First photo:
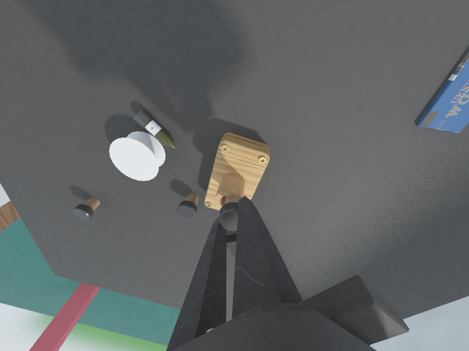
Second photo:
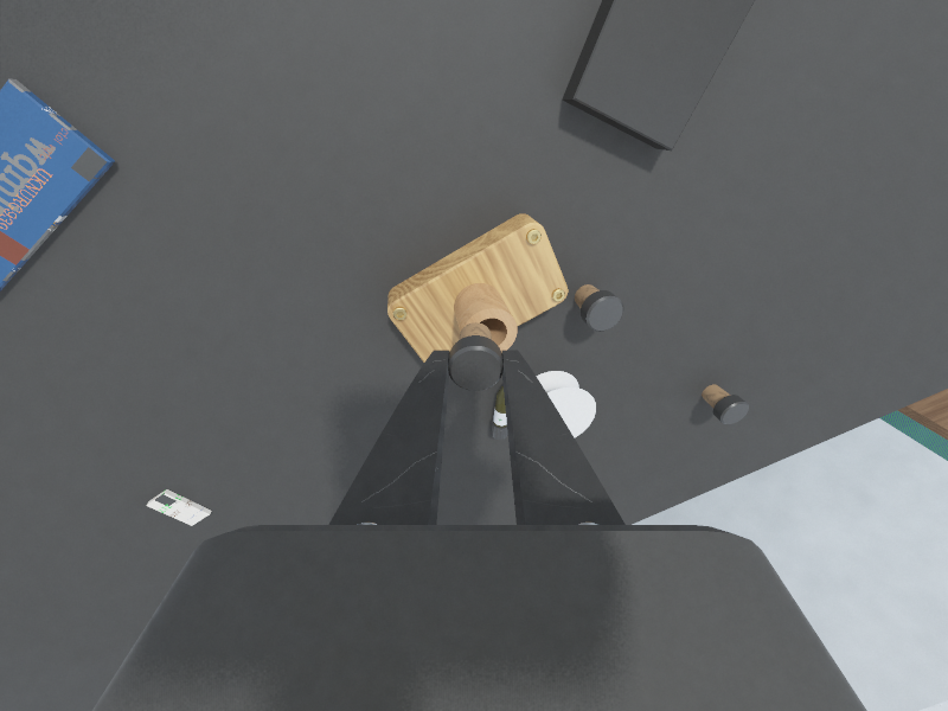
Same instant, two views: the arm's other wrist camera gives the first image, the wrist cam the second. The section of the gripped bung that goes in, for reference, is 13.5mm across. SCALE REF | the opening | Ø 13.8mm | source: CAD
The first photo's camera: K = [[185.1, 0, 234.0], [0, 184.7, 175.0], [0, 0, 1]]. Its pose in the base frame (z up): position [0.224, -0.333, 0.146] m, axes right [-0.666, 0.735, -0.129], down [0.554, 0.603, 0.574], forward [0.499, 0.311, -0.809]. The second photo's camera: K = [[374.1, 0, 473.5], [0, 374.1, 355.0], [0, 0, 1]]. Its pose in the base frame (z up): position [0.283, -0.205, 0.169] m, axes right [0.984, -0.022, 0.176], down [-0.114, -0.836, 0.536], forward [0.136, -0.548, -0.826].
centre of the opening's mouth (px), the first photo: (228, 202)
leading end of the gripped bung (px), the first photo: (233, 200)
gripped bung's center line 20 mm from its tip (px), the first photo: (233, 218)
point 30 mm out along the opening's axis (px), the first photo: (221, 235)
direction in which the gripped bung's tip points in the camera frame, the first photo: [0.01, -0.47, 0.88]
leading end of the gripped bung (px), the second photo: (475, 336)
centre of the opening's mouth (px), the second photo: (490, 333)
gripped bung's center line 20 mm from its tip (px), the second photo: (475, 365)
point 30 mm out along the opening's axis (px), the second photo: (509, 378)
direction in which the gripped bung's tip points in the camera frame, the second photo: [0.00, -0.55, 0.84]
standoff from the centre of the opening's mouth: 1.2 mm
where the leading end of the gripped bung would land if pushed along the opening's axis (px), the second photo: (474, 334)
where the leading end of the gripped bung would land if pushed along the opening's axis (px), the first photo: (233, 199)
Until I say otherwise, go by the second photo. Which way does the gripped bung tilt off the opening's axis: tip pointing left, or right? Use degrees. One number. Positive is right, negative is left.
+10
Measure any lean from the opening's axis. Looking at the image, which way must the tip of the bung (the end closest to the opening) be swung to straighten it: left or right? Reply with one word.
left
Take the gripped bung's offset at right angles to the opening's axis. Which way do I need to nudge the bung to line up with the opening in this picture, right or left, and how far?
Right, 5.7 mm
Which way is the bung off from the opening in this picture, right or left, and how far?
Left, 5.7 mm
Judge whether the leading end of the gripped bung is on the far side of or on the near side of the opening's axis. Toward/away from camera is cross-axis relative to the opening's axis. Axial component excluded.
near side
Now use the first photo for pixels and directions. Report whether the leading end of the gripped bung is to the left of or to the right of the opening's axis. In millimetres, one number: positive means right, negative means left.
+3.5
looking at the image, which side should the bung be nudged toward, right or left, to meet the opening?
left
